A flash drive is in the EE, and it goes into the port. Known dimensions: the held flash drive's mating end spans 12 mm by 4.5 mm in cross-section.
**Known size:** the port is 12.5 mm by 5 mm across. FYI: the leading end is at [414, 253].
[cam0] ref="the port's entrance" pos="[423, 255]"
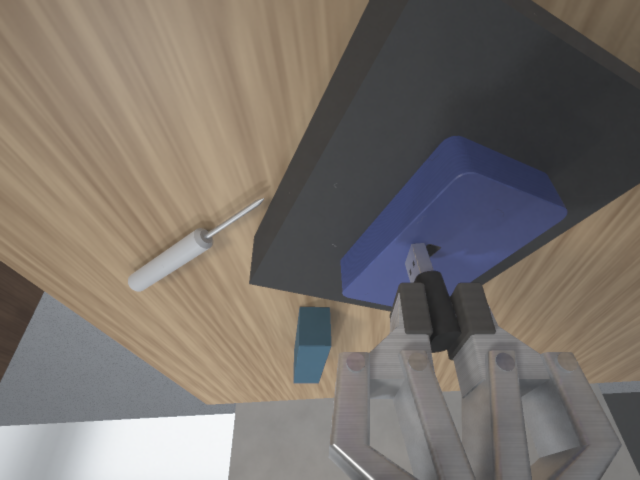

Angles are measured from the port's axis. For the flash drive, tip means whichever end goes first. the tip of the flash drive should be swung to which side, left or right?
right

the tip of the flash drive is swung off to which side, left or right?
left

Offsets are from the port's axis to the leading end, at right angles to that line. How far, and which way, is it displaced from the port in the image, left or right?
3 mm left

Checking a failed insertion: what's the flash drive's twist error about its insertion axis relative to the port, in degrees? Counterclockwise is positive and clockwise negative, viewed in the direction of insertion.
25°

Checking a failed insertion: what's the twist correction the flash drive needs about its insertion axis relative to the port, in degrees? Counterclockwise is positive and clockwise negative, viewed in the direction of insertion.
-25°

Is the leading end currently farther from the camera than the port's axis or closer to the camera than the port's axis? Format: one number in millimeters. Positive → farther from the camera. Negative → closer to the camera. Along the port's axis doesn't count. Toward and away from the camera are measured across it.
-3

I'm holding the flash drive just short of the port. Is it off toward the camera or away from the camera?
It's off toward the camera.

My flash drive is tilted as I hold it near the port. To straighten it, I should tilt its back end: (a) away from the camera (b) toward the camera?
b

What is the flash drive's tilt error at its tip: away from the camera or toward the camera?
The tip is off by 3° toward the camera.
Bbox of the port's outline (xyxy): [406, 244, 440, 266]
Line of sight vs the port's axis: 57°
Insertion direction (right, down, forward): [-0.03, -0.81, 0.59]
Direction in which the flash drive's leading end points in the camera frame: [-0.13, -0.82, 0.56]
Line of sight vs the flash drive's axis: 59°

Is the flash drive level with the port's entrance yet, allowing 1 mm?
Yes
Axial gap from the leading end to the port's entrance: 0 mm
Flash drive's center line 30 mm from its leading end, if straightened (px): [432, 337]
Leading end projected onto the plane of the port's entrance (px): [413, 252]
